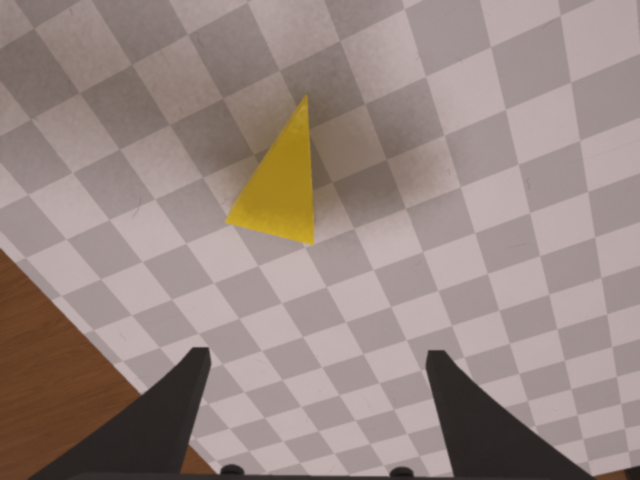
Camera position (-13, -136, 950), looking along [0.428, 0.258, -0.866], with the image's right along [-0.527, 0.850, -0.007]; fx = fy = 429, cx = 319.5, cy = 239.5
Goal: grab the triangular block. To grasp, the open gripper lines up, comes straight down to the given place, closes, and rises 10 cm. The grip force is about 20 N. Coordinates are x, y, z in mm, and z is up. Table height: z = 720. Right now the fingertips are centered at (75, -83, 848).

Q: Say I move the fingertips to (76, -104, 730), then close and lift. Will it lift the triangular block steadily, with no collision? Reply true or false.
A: true

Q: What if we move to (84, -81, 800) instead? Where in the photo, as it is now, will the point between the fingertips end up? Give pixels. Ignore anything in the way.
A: (312, 288)

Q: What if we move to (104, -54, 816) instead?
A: (339, 368)

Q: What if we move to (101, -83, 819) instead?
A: (285, 342)

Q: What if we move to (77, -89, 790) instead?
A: (305, 257)
